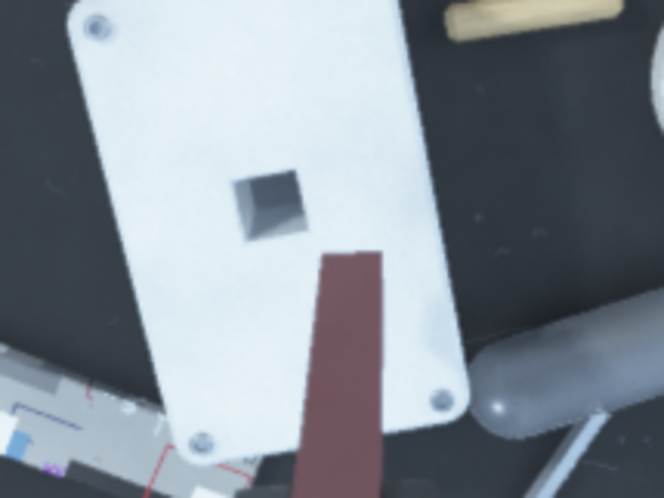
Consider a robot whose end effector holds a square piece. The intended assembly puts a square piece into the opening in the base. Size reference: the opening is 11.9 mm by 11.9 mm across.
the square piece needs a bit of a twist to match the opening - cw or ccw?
ccw
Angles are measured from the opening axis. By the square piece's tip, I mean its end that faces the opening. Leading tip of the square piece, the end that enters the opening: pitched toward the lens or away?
Toward the lens
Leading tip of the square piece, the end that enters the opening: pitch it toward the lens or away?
Away
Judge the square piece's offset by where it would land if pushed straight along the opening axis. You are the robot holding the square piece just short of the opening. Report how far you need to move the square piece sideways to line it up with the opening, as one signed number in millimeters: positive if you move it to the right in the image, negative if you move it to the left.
-15.9 mm
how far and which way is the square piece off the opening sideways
15.9 mm right
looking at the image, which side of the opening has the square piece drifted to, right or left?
right
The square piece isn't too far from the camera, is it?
Yes, it is.
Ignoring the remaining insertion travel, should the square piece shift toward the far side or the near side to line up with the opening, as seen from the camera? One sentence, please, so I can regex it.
It should shift toward the near side.
